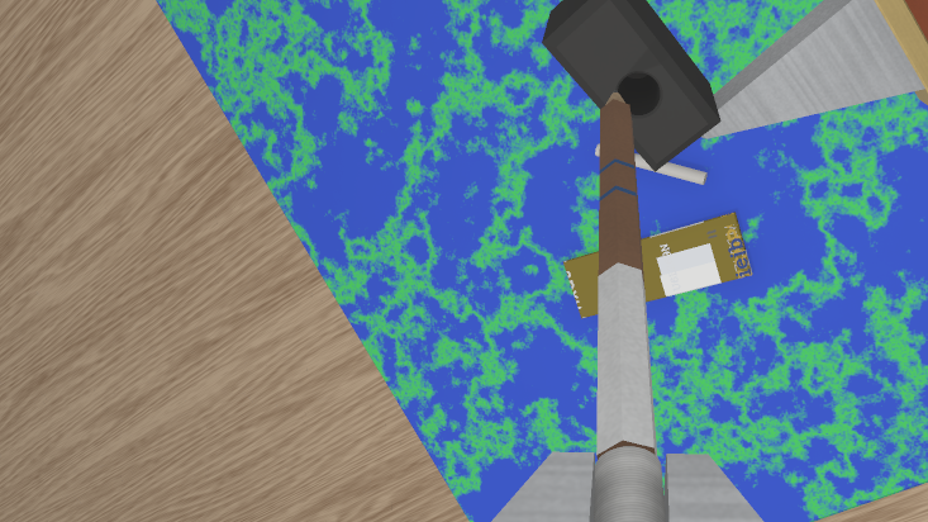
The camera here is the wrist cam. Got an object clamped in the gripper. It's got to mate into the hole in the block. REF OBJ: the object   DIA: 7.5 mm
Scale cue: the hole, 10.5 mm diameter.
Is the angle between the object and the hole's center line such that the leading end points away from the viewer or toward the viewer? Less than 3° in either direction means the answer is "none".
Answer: none

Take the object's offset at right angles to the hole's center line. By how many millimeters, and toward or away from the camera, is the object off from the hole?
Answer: 3 mm toward the camera.

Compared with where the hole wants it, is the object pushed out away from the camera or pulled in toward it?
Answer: Pulled in

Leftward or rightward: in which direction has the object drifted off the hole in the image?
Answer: Leftward

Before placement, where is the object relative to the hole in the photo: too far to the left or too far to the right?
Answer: It's too far to the left.

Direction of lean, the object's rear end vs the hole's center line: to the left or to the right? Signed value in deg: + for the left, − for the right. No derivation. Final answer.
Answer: -0.8

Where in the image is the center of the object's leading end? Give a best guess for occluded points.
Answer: [615, 91]

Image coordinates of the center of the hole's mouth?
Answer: [638, 95]

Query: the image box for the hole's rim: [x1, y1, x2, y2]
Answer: [617, 73, 660, 116]

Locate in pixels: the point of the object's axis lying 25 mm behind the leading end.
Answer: [616, 135]

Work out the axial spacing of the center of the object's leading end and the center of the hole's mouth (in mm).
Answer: 5 mm

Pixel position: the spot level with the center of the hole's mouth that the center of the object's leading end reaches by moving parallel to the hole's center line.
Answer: [615, 84]

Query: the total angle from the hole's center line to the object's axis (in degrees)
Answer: 1.4°
